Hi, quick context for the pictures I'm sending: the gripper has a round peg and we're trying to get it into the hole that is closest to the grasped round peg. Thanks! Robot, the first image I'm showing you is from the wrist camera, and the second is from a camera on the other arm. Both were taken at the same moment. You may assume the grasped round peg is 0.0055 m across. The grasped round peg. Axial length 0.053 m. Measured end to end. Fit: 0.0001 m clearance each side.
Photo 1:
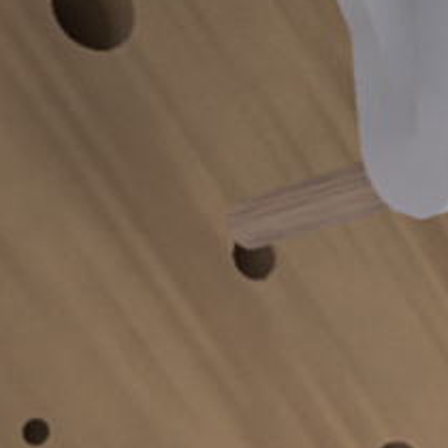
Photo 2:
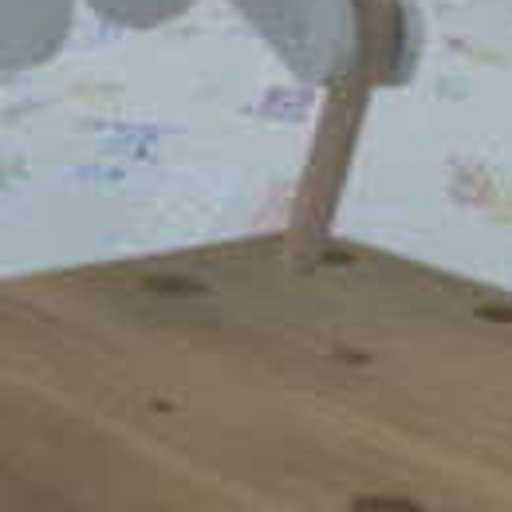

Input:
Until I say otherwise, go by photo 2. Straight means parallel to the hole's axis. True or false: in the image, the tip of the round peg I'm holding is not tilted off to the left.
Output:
False
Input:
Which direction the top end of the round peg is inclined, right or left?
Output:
It is inclined to the right.
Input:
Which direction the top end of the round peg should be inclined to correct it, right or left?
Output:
It should be inclined to the left.
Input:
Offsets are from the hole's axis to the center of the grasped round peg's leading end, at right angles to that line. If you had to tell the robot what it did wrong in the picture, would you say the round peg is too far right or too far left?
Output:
I'd say it's too far left.
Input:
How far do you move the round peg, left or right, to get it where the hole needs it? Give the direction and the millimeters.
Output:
8 mm right
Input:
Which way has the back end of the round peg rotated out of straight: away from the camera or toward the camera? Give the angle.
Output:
Away from the camera, 6°
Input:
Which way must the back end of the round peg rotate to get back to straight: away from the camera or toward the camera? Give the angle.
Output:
Toward the camera, 6°
